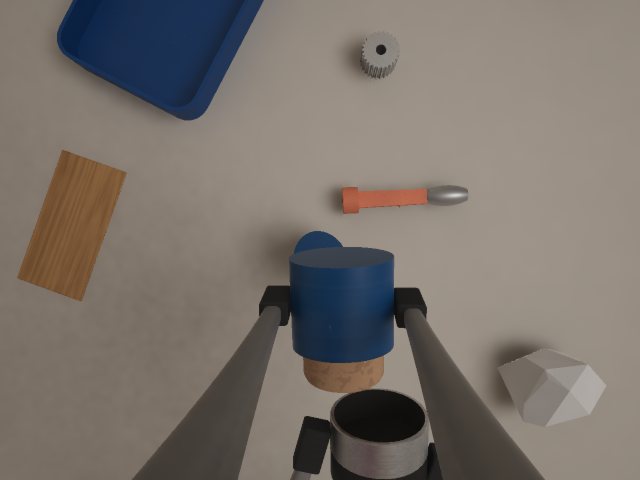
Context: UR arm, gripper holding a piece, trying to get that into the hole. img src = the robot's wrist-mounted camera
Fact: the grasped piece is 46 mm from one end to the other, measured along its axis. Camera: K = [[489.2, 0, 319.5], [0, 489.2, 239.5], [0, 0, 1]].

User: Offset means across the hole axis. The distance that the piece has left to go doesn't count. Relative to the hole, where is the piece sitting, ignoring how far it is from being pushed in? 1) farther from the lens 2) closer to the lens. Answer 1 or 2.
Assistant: 1
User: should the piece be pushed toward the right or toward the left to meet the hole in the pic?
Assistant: toward the right
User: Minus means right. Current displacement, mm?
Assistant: 13.2 mm
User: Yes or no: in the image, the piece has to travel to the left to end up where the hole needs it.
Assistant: No
